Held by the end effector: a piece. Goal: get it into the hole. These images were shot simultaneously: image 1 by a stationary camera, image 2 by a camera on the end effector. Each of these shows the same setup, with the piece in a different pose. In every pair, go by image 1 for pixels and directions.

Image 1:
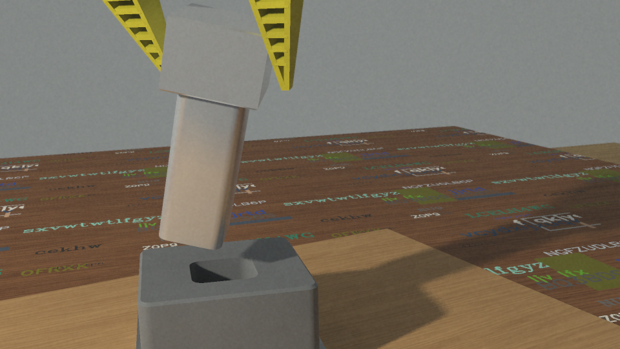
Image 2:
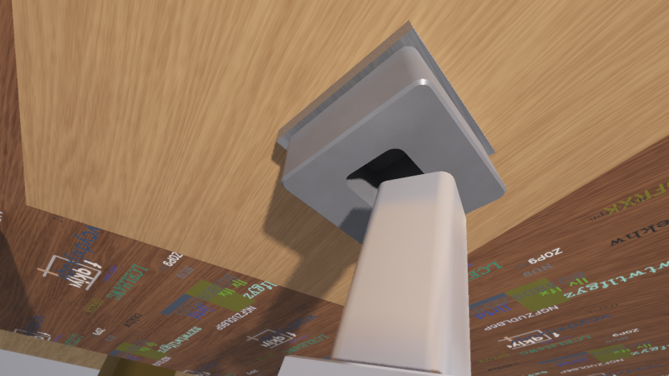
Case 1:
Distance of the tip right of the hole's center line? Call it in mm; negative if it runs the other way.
-16
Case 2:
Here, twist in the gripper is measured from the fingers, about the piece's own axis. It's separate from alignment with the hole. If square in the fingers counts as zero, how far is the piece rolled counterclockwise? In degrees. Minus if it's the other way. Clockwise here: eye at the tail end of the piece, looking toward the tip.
26
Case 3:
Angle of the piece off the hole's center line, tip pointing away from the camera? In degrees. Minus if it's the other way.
12
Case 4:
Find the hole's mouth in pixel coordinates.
(223, 269)
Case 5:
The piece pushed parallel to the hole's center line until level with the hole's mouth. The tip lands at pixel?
(197, 270)

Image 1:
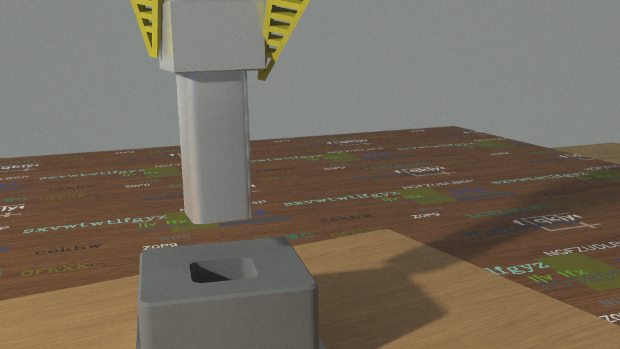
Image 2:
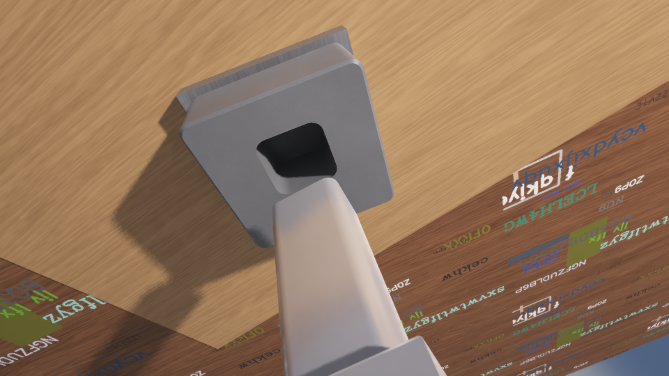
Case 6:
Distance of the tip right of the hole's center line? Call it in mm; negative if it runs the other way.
-1
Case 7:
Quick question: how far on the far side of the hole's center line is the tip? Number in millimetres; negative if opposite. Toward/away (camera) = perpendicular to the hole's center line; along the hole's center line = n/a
17
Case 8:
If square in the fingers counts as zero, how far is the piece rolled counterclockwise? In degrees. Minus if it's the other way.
26
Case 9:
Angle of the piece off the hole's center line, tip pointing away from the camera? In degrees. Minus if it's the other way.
0
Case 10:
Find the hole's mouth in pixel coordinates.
(223, 269)
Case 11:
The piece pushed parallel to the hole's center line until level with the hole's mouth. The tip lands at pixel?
(220, 260)

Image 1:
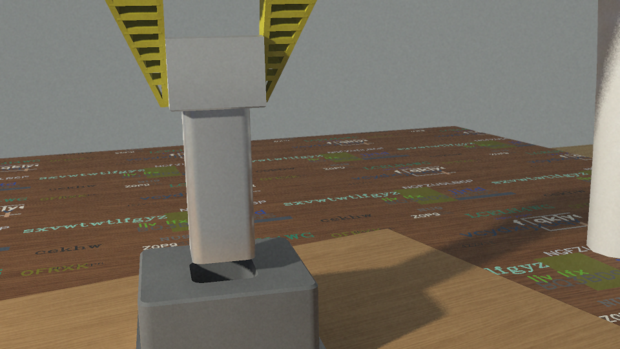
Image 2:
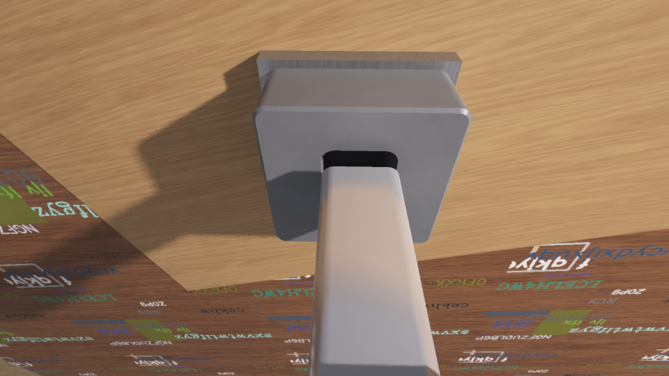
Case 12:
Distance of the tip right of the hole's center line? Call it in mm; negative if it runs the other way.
0
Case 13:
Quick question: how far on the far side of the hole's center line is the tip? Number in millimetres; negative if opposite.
0
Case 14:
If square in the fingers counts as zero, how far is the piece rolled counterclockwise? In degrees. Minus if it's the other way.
0
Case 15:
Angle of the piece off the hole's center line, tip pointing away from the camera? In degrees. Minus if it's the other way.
0
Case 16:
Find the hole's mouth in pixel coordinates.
(223, 269)
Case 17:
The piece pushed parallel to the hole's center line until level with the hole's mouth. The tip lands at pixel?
(223, 269)

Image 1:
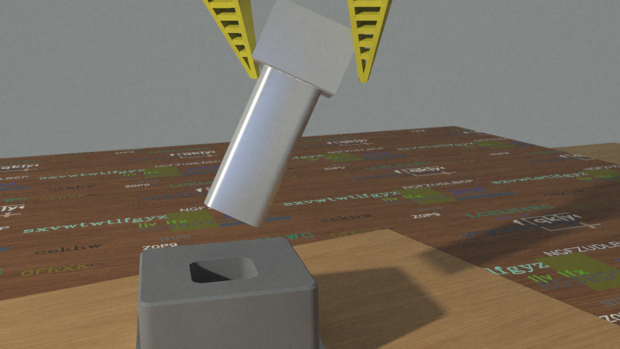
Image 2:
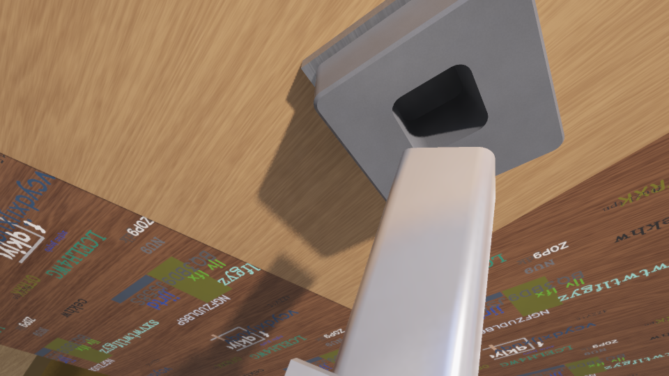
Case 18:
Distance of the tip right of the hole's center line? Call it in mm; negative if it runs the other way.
9
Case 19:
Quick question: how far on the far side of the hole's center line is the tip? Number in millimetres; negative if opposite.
12
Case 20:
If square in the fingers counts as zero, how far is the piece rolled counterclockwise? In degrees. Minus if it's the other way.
23
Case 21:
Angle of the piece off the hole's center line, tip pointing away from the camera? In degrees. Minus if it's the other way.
-4
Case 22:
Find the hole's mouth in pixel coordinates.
(223, 269)
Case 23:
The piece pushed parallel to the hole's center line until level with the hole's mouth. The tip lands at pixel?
(236, 262)
